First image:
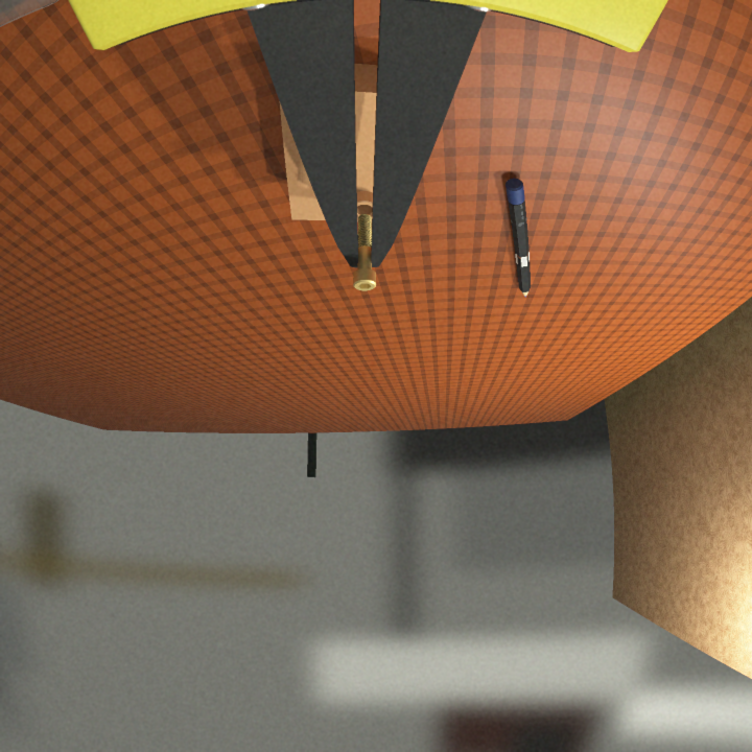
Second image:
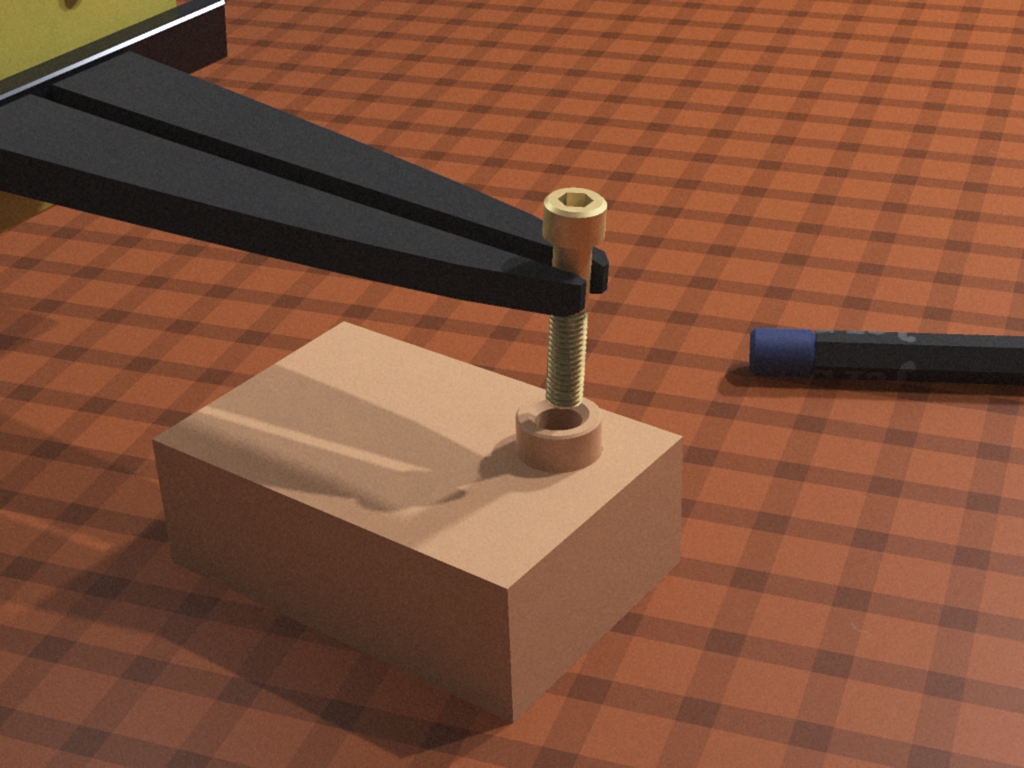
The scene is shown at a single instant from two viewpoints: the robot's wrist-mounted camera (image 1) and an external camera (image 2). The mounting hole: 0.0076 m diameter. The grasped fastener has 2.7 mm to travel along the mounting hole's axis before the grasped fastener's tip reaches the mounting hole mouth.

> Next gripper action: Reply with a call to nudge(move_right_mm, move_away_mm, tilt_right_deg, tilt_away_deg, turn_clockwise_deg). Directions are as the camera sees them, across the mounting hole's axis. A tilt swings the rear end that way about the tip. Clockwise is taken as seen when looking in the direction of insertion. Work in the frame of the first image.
nudge(-0.3, -0.8, 0, -4, 0)
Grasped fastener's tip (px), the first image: (364, 217)
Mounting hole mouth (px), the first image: (364, 211)
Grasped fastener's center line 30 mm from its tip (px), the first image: (364, 275)
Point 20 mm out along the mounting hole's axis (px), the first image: (363, 246)
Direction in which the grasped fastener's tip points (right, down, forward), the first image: [-0.01, -0.97, 0.22]
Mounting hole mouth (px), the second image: (558, 414)
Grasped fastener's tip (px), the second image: (563, 400)
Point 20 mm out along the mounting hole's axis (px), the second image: (556, 302)
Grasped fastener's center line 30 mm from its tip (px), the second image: (573, 230)
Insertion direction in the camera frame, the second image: [0.03, 0.86, 0.51]
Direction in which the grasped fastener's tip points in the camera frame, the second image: [-0.03, 0.84, 0.54]
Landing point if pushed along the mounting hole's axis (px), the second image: (564, 414)
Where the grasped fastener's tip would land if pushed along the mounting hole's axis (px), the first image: (364, 213)
